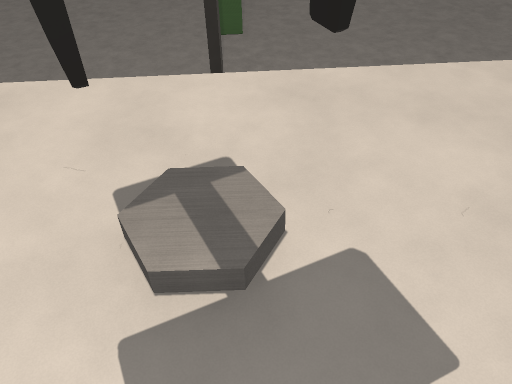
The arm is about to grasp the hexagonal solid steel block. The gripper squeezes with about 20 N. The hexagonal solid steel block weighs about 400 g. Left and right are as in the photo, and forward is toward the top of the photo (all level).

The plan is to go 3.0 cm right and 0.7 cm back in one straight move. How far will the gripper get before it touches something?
All the way
